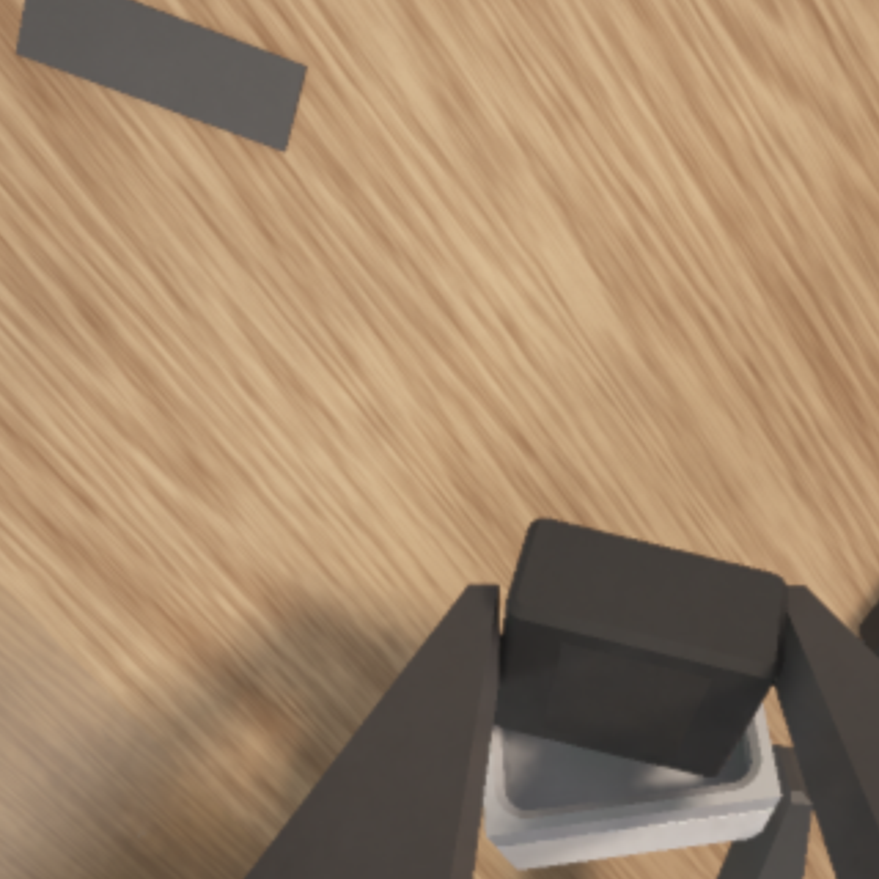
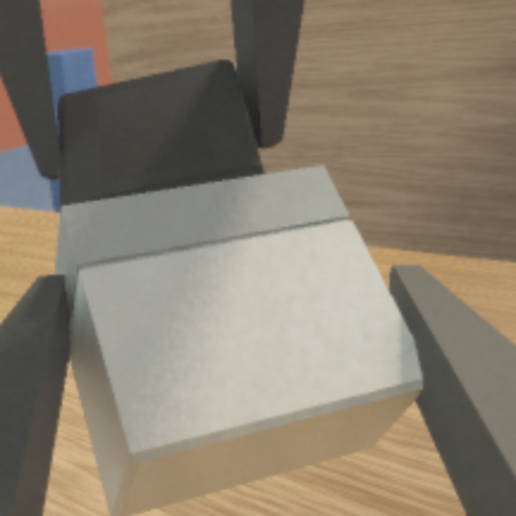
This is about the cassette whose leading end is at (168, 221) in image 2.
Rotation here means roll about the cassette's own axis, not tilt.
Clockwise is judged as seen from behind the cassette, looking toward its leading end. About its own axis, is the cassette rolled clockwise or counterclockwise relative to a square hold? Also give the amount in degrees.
clockwise, 11.4°
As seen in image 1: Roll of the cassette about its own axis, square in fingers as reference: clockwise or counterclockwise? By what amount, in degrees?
clockwise, 11.4°
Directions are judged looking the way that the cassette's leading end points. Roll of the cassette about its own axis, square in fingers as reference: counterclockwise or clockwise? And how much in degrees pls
clockwise, 11.4°
